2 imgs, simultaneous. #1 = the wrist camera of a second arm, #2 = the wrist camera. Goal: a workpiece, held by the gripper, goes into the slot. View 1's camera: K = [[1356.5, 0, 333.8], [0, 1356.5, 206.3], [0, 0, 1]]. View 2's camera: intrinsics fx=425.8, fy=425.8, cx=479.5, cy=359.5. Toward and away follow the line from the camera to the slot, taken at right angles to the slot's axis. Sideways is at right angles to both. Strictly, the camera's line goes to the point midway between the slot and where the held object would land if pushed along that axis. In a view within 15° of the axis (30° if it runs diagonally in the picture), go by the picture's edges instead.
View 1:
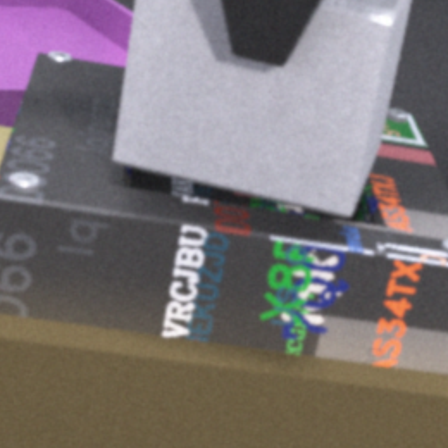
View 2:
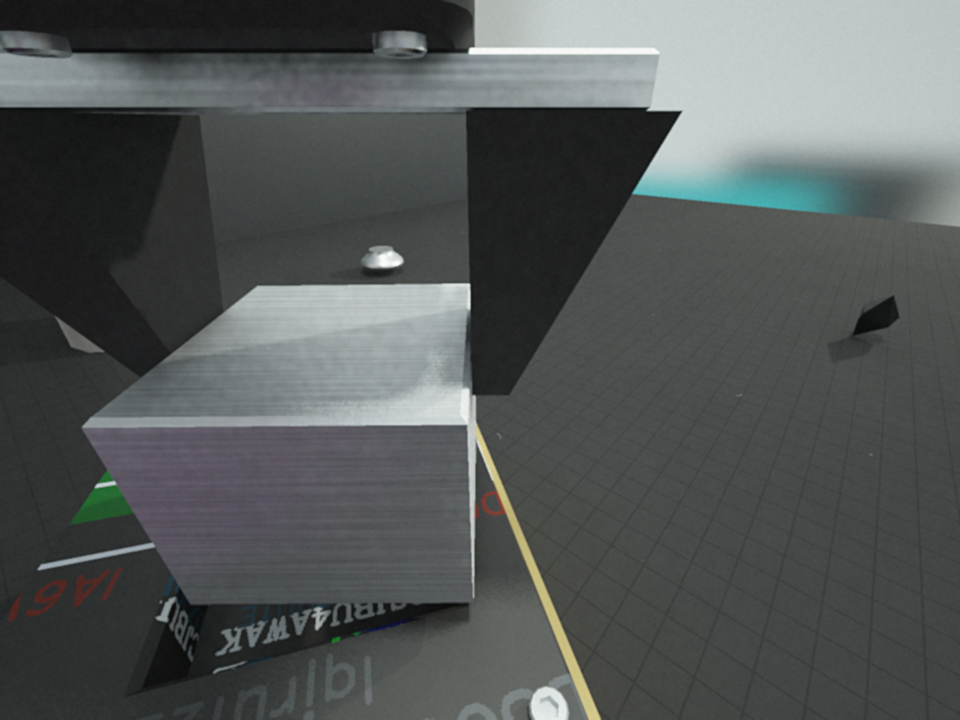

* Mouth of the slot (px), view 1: (250, 159)
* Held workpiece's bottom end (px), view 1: (255, 156)
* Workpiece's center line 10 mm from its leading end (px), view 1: (263, 109)
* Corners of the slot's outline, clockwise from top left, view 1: (137, 103), (350, 138), (379, 223), (130, 185)
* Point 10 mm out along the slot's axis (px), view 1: (259, 115)
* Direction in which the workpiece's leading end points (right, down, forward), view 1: [-0.19, 0.92, 0.35]
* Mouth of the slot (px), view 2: (320, 519)
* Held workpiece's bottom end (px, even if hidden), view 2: (365, 496)
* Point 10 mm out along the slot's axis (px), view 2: (311, 485)
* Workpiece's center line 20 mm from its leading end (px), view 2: (349, 421)
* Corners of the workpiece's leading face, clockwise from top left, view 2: (298, 429), (472, 427), (468, 600), (200, 602)
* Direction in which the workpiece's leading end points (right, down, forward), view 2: [0.01, 0.86, 0.50]
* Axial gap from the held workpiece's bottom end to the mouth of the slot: 5 mm
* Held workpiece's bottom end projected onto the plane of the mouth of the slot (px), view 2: (368, 511)
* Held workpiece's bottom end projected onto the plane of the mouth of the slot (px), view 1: (251, 176)
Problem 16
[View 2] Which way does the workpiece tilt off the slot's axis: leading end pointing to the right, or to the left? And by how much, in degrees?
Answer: Right, 1°
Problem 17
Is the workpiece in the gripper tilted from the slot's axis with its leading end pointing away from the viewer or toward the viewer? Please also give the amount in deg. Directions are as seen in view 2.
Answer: Away, 1°
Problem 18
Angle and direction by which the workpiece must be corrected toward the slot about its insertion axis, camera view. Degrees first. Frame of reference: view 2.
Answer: 15° counterclockwise
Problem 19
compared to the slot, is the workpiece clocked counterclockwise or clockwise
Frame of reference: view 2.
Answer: clockwise
